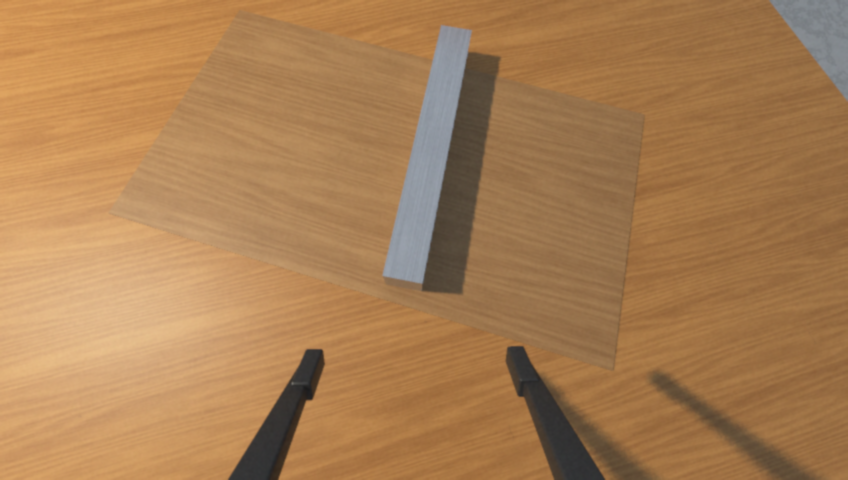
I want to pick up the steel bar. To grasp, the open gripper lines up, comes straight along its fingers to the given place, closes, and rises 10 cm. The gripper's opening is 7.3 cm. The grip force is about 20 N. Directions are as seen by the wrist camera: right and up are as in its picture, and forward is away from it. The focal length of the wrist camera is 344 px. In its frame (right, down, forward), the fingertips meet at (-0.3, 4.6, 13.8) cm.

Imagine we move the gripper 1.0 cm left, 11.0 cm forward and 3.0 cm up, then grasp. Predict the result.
It swings in the fingers, since they grip too far from its center of mass.
